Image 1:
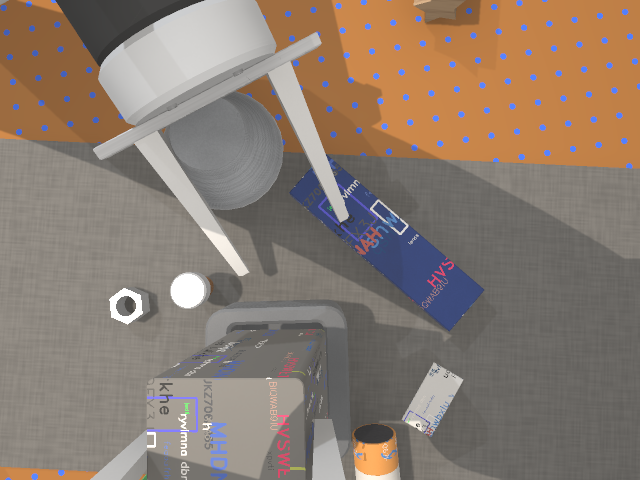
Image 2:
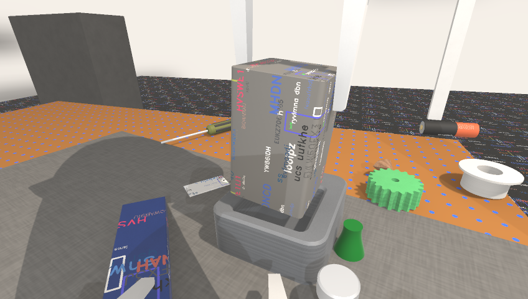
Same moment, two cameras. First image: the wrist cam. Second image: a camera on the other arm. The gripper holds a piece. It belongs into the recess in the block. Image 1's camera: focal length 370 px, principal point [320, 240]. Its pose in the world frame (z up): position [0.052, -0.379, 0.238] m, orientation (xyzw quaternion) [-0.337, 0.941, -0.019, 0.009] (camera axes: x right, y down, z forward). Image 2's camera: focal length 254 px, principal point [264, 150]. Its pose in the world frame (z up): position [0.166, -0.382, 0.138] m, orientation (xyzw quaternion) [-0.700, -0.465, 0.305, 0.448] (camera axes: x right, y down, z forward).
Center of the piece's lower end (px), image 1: [278, 378]
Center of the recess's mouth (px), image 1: [277, 371]
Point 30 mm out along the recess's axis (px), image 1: [270, 392]
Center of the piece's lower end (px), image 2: [278, 185]
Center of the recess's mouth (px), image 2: [280, 197]
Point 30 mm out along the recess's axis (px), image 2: [281, 159]
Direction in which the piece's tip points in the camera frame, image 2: [-0.07, 0.89, 0.46]
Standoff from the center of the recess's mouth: 8.8 mm
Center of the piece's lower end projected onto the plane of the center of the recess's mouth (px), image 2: [278, 196]
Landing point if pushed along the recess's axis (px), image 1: [280, 372]
